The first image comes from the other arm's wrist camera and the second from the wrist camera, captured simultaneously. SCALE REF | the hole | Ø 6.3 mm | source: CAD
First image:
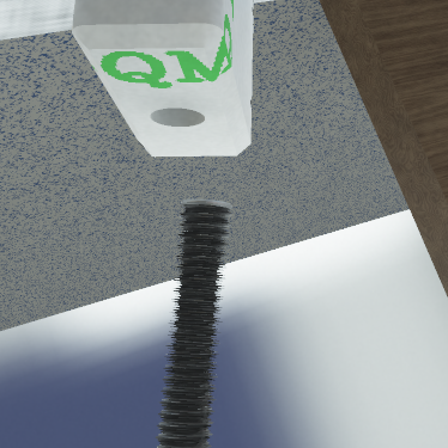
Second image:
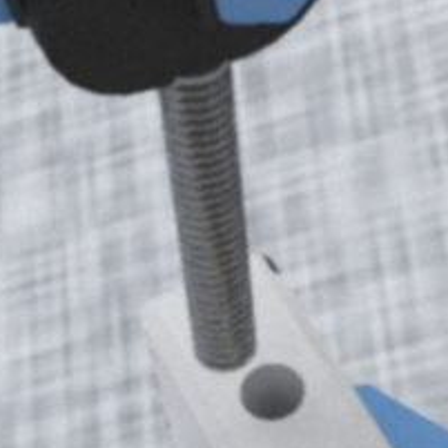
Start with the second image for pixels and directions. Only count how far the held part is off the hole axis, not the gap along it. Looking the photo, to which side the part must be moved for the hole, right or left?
Right
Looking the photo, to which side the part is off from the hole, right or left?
Left
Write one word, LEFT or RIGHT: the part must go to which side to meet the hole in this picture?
RIGHT
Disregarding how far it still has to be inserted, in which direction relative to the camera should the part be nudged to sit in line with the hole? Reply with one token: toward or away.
away
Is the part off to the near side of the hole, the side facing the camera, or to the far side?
near
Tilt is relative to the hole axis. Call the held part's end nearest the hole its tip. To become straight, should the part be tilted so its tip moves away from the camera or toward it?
It should be tilted so its tip moves away from the camera.
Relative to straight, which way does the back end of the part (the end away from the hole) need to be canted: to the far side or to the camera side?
Camera side
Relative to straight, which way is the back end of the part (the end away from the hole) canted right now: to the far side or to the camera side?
Far side
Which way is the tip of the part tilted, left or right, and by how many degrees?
Left, 2 degrees
